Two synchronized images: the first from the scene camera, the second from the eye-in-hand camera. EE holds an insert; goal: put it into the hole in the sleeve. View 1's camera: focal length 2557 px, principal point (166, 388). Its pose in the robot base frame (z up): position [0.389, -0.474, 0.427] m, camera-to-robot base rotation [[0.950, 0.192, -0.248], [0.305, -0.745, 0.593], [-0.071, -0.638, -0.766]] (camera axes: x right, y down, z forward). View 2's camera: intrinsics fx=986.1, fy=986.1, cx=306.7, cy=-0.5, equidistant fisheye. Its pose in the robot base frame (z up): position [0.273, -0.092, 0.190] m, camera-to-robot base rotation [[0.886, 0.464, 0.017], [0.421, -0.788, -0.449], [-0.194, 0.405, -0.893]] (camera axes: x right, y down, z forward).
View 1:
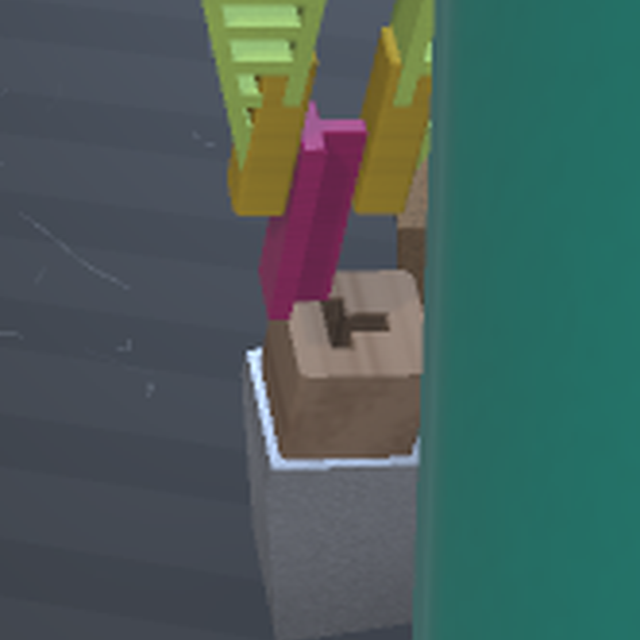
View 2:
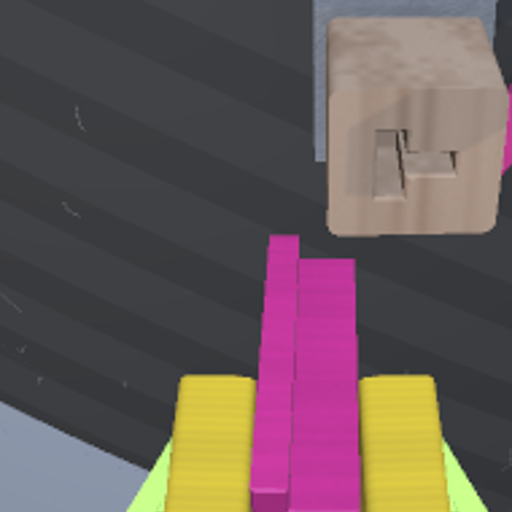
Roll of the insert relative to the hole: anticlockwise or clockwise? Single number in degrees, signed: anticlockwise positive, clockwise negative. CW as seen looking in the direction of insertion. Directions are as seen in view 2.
-0.3
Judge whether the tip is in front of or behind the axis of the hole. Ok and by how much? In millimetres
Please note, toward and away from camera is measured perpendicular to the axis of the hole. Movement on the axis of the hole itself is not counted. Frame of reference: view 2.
behind, 5.4 mm
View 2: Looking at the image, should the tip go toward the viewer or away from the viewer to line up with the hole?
toward
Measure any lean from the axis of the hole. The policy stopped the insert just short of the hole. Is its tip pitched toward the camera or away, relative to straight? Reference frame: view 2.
Its tip is pitched toward the camera.
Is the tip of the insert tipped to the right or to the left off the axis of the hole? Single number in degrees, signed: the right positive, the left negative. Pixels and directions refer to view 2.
1.4
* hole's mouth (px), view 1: (357, 322)
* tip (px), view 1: (294, 295)
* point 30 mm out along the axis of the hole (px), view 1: (387, 209)
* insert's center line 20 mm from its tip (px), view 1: (311, 220)
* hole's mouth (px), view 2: (416, 165)
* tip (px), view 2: (312, 266)
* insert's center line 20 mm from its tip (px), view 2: (309, 370)
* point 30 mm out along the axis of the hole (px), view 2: (438, 297)
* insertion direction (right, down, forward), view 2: [0.00, -0.41, 0.91]
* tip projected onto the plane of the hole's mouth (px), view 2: (311, 203)
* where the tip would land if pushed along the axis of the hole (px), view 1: (281, 352)
